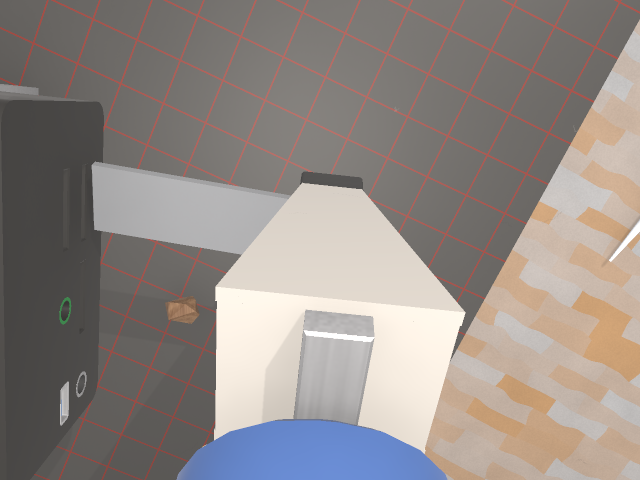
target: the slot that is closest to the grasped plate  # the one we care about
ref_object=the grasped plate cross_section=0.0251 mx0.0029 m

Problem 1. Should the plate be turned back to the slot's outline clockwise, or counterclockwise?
clockwise
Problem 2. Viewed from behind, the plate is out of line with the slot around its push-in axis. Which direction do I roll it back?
Clockwise
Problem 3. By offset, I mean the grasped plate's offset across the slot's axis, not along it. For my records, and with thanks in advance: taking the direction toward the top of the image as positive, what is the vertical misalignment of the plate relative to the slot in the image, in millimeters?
+2.7 mm
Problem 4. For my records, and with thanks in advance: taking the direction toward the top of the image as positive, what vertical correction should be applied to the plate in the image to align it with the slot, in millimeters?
-2.7 mm
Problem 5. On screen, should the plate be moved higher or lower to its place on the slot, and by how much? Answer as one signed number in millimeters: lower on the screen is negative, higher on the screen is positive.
-2.7 mm
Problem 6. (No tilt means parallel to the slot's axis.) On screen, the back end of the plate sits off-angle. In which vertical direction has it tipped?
Down
